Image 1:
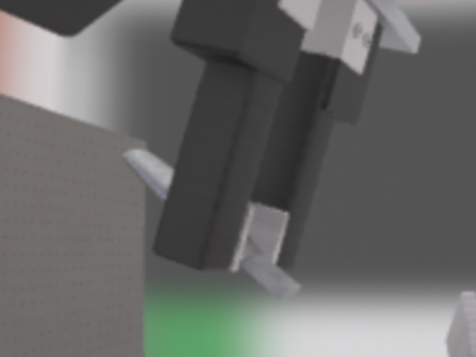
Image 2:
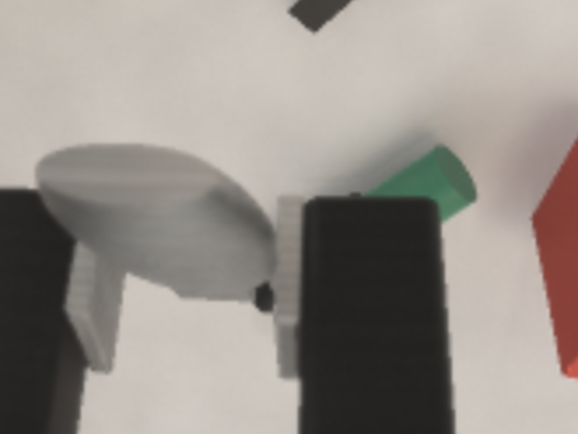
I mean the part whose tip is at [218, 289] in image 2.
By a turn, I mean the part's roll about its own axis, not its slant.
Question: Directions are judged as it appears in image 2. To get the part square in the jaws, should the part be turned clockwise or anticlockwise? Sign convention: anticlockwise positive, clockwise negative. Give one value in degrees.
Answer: 1.8

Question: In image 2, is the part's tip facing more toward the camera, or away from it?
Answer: away
